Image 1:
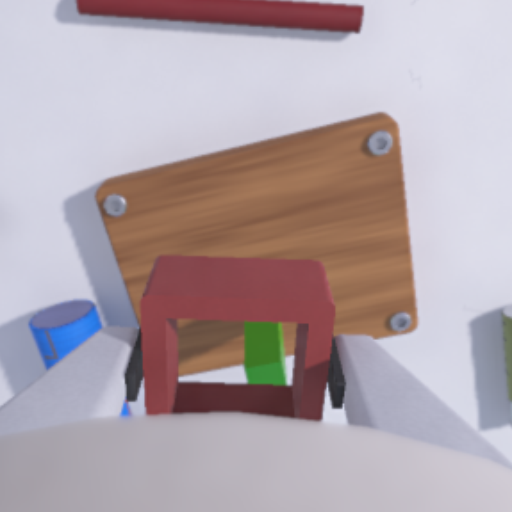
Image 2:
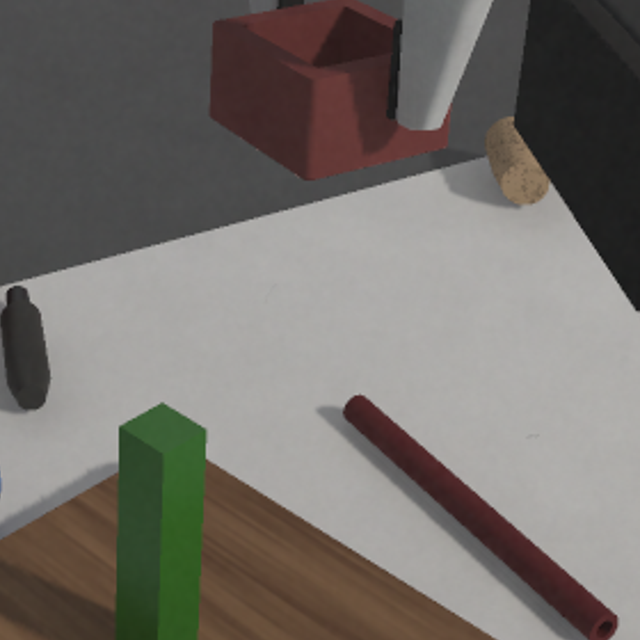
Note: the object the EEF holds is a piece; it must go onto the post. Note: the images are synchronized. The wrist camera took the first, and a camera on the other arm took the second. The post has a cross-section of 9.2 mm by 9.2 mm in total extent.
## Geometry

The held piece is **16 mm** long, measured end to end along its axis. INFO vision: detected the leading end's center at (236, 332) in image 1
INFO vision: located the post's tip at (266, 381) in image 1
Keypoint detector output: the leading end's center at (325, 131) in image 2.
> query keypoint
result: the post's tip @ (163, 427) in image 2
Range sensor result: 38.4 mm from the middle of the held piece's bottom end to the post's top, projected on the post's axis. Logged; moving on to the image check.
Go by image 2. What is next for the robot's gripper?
Roll the piece 15 degrees anticlockwise, as seen from its back end. Move the piece 22 mm to the left and 25 mm nearer to the camera. Then guide it straight on.
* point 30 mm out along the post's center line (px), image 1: (269, 457)
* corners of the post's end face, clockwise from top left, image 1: (243, 368), (281, 361), (288, 393), (252, 400)
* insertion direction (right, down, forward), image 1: [0.03, -0.51, 0.86]
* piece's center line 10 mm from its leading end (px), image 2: (329, 71)
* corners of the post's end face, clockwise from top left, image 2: (119, 426), (162, 402), (206, 429), (163, 454)
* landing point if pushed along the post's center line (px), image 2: (310, 349)
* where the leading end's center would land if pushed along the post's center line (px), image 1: (239, 252)
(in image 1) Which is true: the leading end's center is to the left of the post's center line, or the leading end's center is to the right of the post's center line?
left
